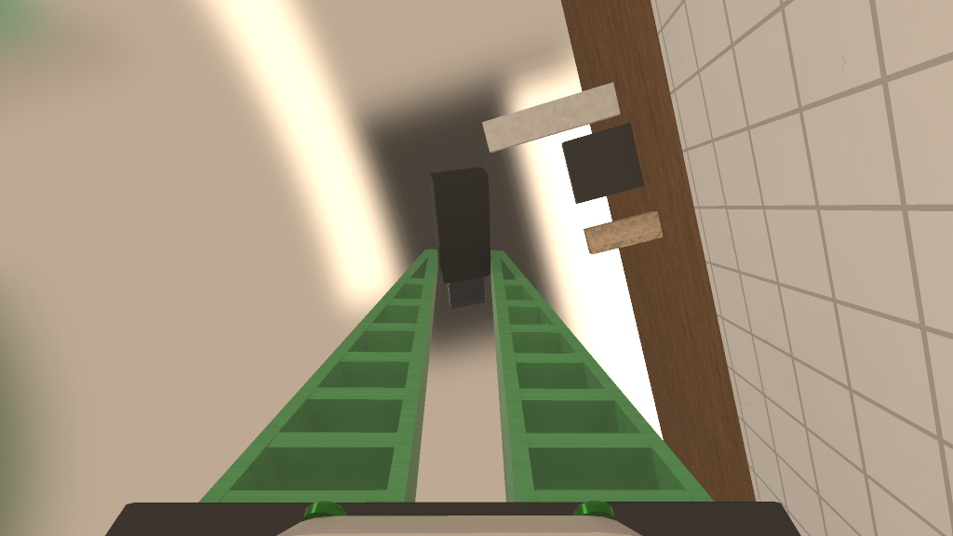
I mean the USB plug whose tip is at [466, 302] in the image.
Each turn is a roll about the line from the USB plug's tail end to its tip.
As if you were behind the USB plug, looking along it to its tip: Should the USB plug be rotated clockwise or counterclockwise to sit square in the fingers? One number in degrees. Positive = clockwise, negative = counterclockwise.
13.3
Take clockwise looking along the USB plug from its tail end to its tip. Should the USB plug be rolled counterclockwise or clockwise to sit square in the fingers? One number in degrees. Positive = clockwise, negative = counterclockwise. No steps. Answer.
13.3
